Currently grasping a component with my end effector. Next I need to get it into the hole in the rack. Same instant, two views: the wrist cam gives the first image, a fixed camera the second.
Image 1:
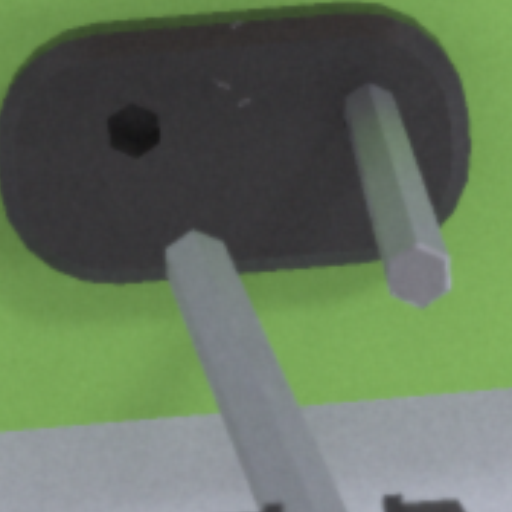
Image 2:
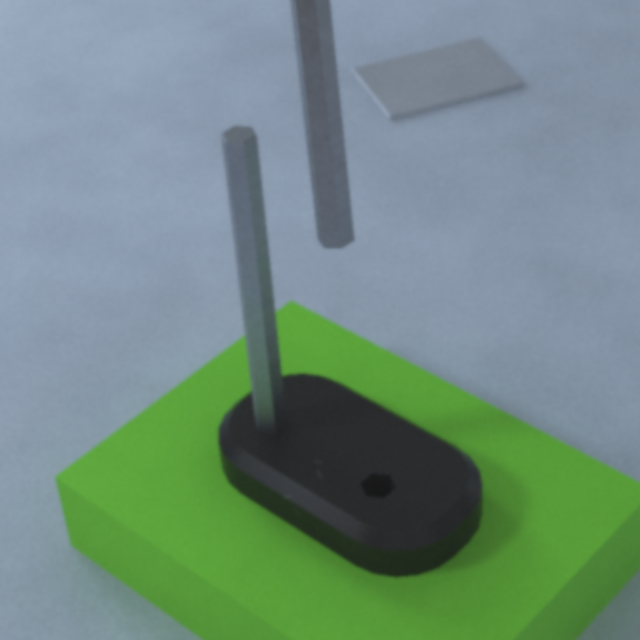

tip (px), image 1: (194, 259)
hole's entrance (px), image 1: (133, 130)
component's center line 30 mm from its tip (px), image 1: (270, 436)
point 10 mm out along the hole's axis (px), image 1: (131, 158)
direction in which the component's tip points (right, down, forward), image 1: [-0.18, -0.29, 0.94]
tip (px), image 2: (336, 241)
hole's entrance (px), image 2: (378, 485)
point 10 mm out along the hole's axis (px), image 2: (375, 433)
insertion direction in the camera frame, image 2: [0.05, 0.80, 0.60]
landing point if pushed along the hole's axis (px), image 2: (352, 467)
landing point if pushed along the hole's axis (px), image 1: (193, 130)
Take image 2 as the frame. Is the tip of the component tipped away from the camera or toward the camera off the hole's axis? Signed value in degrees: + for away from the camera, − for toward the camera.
-10
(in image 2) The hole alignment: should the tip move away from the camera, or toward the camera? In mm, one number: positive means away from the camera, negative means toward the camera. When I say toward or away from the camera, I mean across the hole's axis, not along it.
-3.9
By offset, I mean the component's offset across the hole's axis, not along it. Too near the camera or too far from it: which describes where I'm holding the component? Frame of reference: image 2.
Too far from it.
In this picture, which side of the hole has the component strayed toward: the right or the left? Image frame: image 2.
It has strayed toward the left.
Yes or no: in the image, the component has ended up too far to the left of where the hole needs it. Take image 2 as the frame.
Yes
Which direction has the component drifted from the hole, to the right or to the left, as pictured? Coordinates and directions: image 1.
It has drifted to the right.
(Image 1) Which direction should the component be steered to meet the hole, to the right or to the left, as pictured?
It should be steered to the left.
